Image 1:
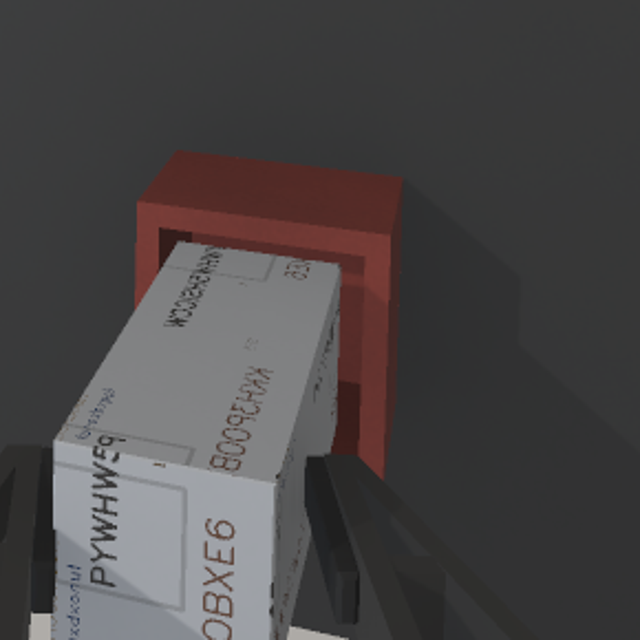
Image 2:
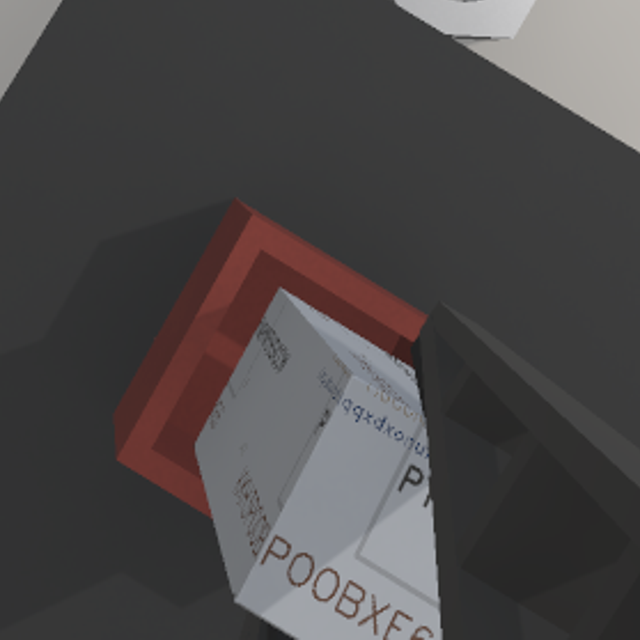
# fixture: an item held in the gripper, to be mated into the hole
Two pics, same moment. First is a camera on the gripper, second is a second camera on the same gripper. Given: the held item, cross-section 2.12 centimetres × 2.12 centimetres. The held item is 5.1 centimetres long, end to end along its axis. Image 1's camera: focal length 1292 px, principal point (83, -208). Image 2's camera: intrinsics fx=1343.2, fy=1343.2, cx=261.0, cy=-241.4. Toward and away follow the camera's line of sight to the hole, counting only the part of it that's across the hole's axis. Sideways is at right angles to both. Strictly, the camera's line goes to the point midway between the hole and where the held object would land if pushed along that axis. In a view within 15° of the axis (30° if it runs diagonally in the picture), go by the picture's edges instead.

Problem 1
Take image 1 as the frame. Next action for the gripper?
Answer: It's lined up and straight, so slide it straight in.
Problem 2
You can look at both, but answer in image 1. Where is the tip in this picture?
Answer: (256, 331)
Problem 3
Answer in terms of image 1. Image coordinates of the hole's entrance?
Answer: (256, 342)
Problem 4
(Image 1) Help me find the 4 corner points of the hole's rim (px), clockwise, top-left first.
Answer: (159, 227), (365, 256), (358, 462), (154, 424)
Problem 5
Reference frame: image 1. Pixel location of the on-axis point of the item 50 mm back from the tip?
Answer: (161, 568)
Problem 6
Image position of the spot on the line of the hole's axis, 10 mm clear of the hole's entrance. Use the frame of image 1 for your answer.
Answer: (242, 379)
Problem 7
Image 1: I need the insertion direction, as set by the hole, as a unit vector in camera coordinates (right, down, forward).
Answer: [0.30, -0.04, 0.95]
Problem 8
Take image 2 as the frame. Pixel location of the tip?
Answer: (309, 408)
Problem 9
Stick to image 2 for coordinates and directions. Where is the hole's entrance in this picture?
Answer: (298, 402)
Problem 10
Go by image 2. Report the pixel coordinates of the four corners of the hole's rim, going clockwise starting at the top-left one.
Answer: (260, 249), (439, 358), (337, 563), (151, 448)
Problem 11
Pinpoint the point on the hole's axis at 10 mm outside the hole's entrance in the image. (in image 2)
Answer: (310, 423)
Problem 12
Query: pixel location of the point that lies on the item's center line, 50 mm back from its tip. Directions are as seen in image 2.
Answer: (395, 545)
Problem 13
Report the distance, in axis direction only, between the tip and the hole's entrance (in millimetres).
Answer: 0 mm
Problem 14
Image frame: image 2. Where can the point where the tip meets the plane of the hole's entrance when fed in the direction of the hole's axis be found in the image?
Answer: (308, 408)
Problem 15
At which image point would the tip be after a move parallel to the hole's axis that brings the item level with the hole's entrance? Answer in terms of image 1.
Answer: (256, 331)
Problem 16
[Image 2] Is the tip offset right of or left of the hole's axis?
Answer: Right
